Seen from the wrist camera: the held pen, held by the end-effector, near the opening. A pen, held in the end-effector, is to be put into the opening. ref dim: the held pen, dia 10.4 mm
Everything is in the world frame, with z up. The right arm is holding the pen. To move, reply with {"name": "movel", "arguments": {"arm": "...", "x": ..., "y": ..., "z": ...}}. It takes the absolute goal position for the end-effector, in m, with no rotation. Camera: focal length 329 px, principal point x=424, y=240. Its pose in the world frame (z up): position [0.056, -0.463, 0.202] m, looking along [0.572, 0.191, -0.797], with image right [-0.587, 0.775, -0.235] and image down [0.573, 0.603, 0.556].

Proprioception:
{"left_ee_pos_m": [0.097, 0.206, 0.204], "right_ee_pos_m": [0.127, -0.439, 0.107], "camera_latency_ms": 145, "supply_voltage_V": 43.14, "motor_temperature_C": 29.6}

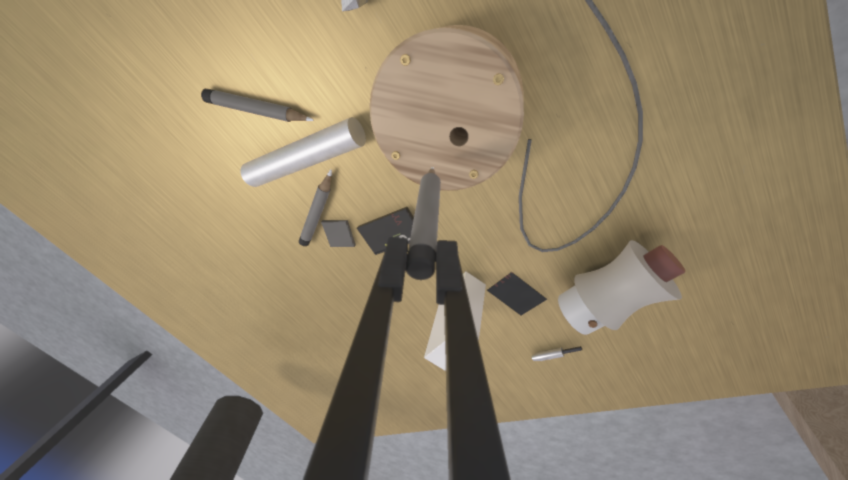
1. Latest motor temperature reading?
29.6 C

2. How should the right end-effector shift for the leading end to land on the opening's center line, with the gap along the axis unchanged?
{"name": "movel", "arguments": {"arm": "right", "x": 0.108, "y": -0.438, "z": 0.107}}

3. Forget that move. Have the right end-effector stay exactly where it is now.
{"name": "movel", "arguments": {"arm": "right", "x": 0.127, "y": -0.439, "z": 0.107}}
